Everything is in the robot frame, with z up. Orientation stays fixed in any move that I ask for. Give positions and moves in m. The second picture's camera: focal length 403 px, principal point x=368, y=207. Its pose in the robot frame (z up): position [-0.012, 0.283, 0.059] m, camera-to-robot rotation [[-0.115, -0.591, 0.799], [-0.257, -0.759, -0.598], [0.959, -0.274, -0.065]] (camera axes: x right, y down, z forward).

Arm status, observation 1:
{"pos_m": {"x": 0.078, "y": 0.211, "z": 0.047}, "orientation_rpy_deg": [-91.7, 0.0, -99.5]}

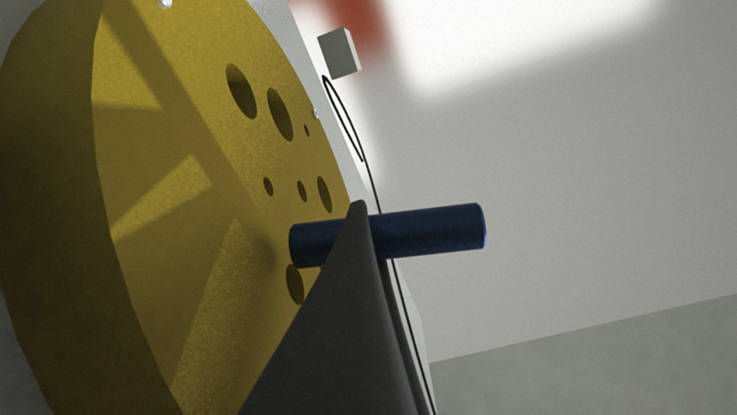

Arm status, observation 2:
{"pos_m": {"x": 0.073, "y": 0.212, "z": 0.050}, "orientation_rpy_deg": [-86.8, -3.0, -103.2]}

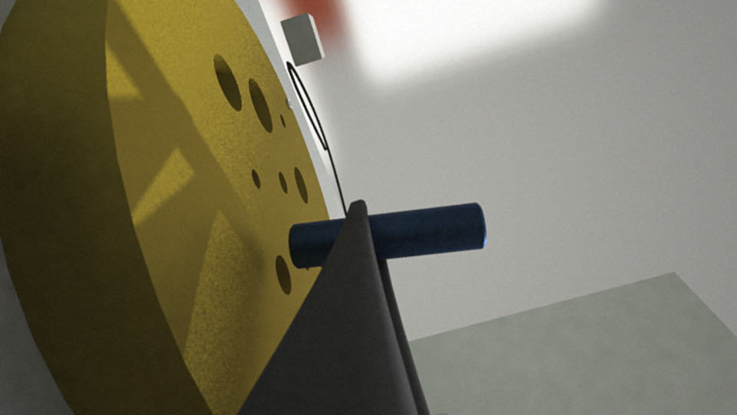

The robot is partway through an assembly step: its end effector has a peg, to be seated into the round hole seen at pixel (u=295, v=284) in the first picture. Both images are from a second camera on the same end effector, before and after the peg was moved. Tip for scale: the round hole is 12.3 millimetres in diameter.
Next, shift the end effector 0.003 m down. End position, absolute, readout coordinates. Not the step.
{"x": 0.073, "y": 0.212, "z": 0.047}
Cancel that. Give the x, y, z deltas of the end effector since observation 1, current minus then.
{"x": -0.005, "y": 0.001, "z": 0.003}
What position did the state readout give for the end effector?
{"x": 0.073, "y": 0.212, "z": 0.050}
